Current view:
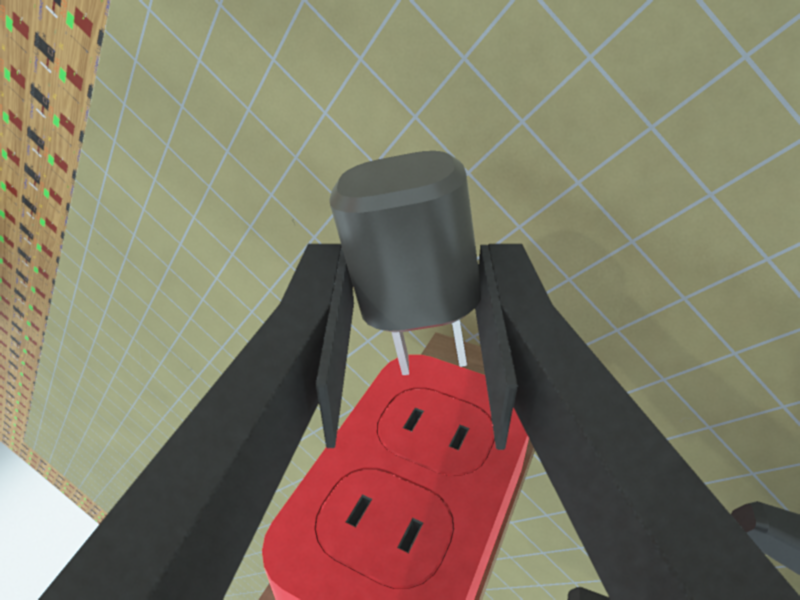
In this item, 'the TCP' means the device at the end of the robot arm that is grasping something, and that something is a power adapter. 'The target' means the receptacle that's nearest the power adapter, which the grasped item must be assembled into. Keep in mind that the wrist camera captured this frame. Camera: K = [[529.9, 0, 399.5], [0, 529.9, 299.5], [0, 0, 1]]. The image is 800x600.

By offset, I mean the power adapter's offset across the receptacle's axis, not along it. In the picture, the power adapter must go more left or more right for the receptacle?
More right

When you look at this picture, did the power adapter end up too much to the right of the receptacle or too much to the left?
left

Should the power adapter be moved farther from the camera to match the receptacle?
Yes

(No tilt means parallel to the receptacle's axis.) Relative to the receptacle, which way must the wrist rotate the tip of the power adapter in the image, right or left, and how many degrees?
Left, 11 degrees

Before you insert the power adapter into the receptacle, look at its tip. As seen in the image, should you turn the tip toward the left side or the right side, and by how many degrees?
The left side, 11 degrees

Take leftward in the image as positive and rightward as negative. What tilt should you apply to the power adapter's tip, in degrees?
11°

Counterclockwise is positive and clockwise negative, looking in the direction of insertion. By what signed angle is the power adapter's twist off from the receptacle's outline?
+28°

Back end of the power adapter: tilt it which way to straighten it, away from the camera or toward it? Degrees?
Toward the camera, 4°

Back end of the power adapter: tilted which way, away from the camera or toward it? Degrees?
Away from the camera, 4°
